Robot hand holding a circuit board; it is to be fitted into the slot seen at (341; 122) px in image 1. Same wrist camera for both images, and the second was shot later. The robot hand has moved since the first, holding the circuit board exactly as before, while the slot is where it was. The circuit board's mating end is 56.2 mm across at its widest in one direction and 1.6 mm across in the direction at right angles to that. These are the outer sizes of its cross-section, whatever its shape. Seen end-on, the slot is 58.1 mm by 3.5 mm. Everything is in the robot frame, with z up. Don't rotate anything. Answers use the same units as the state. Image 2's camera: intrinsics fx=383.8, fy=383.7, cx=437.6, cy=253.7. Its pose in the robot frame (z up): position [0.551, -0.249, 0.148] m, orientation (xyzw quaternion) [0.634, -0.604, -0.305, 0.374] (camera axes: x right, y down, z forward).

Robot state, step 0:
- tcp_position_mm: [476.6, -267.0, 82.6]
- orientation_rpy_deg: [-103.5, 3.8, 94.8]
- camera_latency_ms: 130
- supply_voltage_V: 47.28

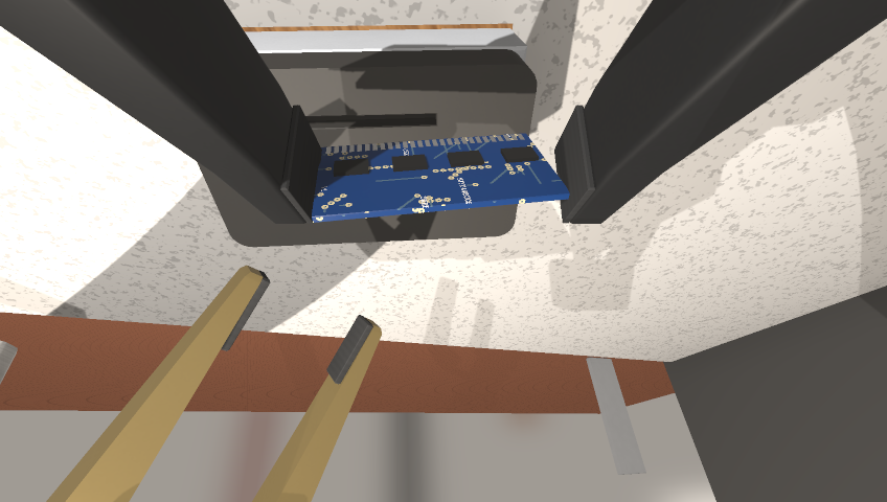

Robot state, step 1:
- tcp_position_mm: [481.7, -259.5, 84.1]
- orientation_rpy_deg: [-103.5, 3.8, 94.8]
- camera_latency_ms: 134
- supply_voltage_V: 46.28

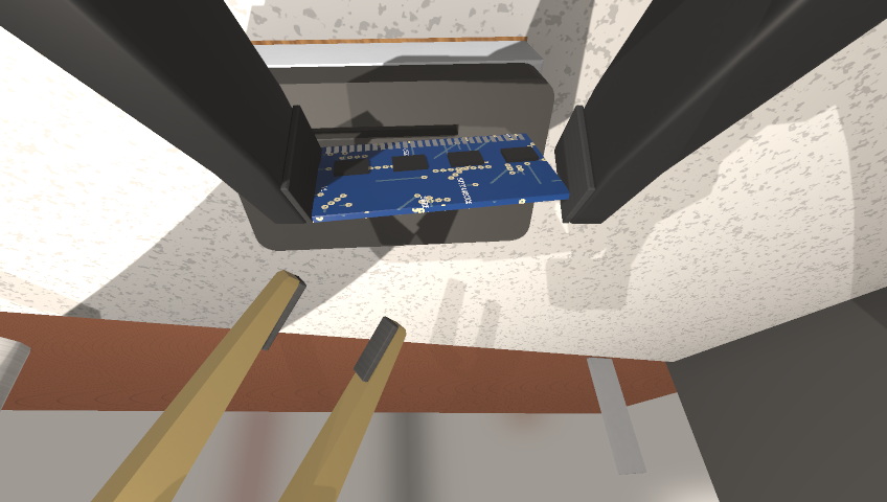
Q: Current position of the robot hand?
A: [481.7, -259.5, 84.1]

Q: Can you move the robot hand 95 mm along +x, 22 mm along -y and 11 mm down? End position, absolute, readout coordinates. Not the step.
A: [576.7, -281.5, 73.1]
